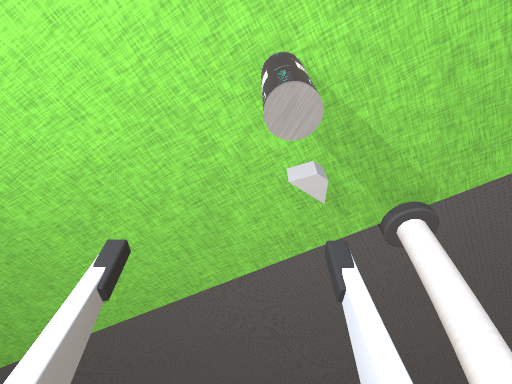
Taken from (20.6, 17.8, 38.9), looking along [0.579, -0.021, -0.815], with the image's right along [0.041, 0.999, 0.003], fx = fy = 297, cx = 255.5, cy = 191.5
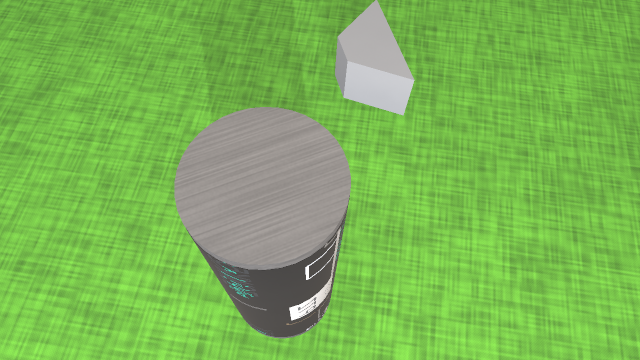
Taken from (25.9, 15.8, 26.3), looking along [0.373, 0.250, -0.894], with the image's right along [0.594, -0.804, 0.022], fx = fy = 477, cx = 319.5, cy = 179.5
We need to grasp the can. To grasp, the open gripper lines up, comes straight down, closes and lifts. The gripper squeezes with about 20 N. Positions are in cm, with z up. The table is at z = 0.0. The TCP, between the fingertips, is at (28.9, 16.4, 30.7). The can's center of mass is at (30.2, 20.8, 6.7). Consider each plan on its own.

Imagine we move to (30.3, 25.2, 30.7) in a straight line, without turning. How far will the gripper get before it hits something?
All the way

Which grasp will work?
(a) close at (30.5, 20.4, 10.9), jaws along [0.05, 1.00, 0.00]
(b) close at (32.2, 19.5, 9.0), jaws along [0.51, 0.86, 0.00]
(a)

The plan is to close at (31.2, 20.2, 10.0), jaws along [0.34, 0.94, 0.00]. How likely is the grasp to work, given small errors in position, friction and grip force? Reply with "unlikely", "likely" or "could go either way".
likely

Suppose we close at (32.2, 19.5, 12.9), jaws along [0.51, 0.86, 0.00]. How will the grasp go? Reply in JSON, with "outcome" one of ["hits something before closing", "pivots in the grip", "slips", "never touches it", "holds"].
{"outcome": "slips"}

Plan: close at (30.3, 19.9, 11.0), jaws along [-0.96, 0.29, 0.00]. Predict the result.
It's held firmly, and lifts cleanly.
